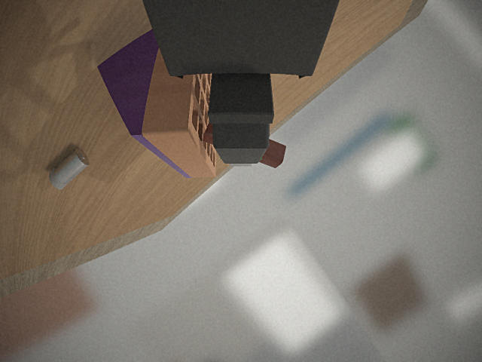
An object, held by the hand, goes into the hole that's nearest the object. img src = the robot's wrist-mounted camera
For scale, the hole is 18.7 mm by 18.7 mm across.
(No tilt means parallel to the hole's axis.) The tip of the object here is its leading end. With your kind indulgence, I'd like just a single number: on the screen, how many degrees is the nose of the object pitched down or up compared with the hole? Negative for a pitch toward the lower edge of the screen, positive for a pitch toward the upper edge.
+21°
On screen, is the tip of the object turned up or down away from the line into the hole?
up
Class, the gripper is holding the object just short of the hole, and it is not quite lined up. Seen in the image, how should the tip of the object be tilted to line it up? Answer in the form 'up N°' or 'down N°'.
down 21°
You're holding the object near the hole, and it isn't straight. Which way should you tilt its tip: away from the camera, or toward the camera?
away
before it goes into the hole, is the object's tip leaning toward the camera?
yes
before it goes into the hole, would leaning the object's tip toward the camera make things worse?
yes
